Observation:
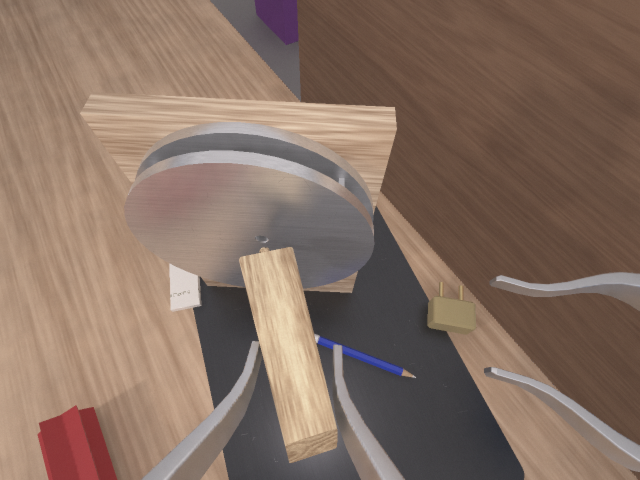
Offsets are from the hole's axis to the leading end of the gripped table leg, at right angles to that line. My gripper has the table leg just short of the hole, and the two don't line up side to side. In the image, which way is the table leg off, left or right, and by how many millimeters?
Right, 2.6 mm
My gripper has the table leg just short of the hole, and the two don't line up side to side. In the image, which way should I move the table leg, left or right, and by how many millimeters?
Left, 2.6 mm
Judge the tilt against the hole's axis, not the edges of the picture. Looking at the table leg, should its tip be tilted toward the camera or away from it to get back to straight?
toward
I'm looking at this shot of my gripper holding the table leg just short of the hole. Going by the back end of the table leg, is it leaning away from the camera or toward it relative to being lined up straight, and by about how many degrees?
Toward the camera, 25°
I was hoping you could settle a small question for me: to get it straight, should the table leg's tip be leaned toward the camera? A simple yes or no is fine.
Yes
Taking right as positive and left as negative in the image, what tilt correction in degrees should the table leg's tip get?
13°
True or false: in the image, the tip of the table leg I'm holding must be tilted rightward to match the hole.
True
